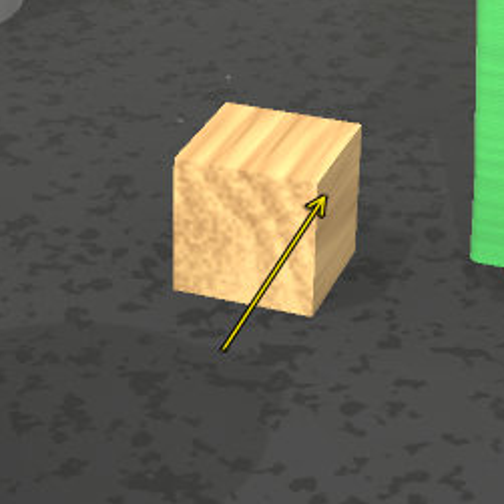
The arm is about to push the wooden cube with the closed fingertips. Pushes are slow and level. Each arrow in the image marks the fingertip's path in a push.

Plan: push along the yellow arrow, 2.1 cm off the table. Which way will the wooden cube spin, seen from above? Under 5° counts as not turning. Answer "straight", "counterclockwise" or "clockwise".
counterclockwise

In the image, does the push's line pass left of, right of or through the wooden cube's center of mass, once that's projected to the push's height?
Right of it

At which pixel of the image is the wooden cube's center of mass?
[267, 206]

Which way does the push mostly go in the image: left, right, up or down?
up
